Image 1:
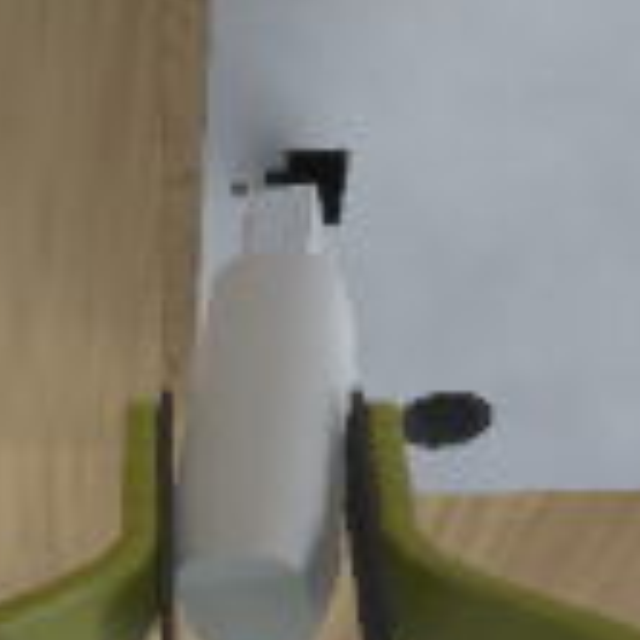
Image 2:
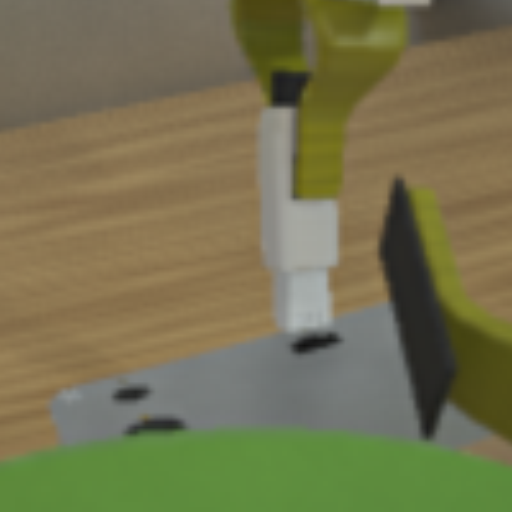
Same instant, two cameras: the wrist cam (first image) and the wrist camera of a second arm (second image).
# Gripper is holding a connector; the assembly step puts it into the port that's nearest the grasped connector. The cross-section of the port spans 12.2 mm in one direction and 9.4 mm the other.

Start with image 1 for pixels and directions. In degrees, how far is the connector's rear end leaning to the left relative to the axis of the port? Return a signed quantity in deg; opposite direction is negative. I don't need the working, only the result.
7

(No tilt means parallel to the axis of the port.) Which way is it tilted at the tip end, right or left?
right

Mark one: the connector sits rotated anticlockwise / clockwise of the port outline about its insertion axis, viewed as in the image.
anticlockwise

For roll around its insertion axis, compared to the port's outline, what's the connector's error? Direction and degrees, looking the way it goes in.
Counterclockwise 15°

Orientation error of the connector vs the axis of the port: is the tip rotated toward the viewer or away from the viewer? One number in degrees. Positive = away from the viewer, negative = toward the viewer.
11

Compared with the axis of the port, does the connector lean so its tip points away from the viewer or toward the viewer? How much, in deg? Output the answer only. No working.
11 deg away

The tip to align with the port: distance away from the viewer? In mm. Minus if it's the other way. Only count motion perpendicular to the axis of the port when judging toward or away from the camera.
-1.6
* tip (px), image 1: (295,226)
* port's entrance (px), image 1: (314,187)
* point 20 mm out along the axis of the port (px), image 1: (327,325)
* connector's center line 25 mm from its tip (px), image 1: (276,379)
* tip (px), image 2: (302,327)
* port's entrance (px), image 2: (315,343)
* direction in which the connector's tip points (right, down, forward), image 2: [0.05, 1.00, 0.01]
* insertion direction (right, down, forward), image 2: [0.19, 0.96, 0.19]
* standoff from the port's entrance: 4.3 mm
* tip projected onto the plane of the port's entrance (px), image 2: (305,342)
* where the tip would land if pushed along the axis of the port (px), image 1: (293,199)

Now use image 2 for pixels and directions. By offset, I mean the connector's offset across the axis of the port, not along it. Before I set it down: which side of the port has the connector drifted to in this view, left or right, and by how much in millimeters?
Left, 2.5 millimeters

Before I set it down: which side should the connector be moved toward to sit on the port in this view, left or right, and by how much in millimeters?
Right, 2.5 millimeters
